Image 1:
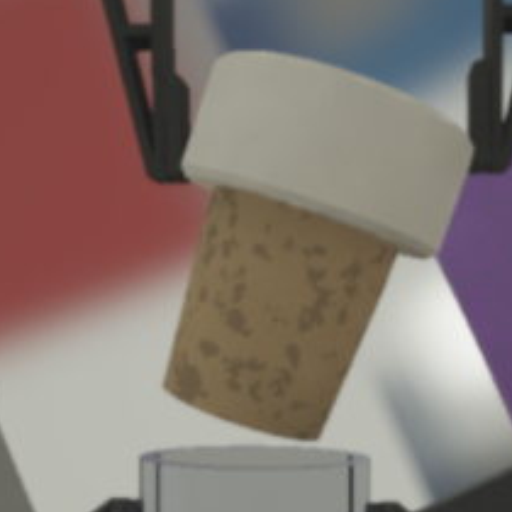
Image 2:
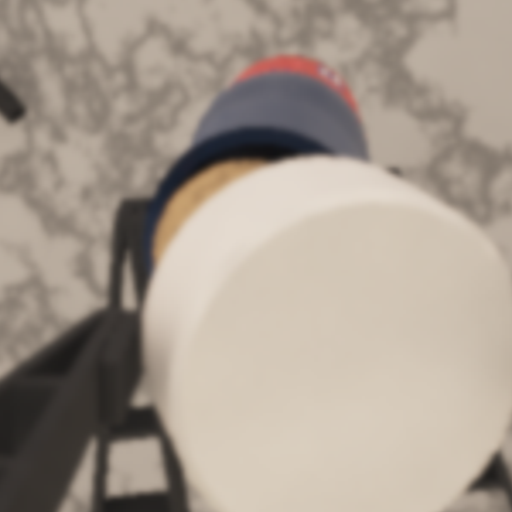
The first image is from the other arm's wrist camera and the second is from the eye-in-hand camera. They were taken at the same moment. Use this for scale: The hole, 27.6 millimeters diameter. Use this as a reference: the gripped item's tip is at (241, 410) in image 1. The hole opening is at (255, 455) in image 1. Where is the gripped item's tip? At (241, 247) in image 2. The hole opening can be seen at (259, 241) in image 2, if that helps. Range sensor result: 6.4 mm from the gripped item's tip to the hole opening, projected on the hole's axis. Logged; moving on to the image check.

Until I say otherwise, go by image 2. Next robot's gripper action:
Tilt the gripped item's tail end 18.7° left and 4.7° up in the image, pivoting on its tip. Move the gripped item 2.1 mm right and 0.5 mm down in the image. Then guide it straight in.

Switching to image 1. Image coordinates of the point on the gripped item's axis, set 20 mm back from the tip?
(287, 276)

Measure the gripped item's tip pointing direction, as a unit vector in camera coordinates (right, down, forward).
[-0.32, 0.94, 0.08]

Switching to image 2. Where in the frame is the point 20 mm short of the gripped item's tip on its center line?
(285, 296)

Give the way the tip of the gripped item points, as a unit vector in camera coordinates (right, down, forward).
[-0.32, -0.17, 0.93]

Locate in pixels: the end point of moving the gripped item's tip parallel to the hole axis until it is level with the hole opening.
(244, 237)

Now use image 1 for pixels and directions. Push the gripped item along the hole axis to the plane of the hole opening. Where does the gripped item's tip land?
(241, 455)
